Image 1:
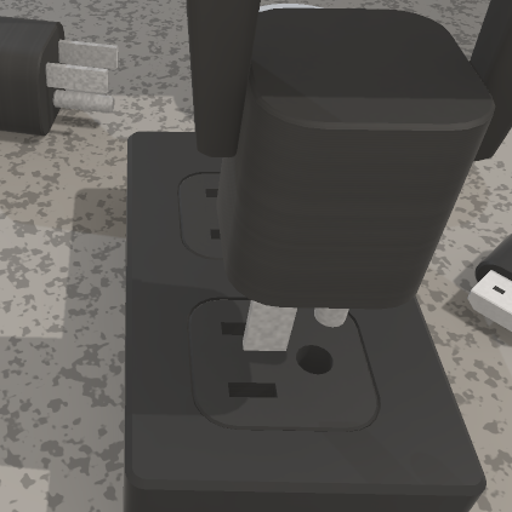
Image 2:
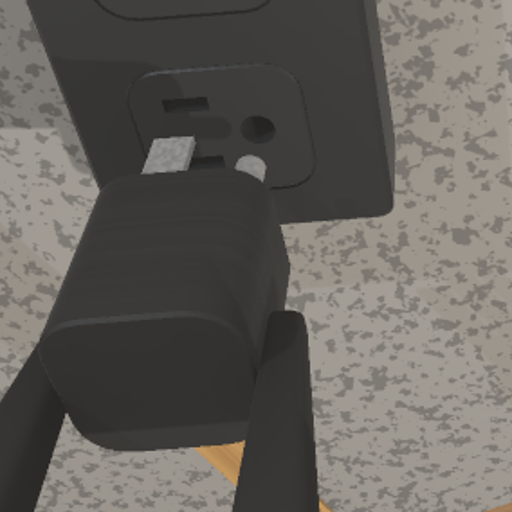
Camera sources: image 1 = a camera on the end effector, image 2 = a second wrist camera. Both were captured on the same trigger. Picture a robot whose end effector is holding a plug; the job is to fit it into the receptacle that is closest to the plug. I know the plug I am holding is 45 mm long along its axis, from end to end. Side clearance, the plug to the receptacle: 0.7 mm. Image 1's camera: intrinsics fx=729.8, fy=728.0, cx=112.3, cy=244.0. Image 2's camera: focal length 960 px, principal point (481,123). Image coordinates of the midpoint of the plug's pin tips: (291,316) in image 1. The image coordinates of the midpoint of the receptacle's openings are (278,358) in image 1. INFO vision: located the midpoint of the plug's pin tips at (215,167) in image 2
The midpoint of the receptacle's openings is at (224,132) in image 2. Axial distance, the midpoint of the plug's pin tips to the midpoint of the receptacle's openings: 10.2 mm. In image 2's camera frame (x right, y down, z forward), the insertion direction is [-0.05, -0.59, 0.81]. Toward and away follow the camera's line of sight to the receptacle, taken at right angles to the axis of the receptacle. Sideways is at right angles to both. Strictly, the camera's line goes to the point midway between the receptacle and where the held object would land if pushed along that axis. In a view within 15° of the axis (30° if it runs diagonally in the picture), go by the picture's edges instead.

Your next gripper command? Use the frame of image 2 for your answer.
It's lined up and straight, so slide it straight in.
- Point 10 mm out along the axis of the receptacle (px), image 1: (289,319)
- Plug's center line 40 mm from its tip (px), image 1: (349,96)
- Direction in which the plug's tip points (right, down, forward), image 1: [0.00, 0.72, 0.69]
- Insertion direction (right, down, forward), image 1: [0.00, 0.73, 0.69]
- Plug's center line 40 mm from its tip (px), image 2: (165,358)
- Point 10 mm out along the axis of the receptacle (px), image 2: (214,168)
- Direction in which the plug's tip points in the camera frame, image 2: [-0.05, -0.59, 0.80]
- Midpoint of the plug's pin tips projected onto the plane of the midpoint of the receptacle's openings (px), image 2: (225,130)
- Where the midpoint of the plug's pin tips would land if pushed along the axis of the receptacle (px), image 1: (280,357)
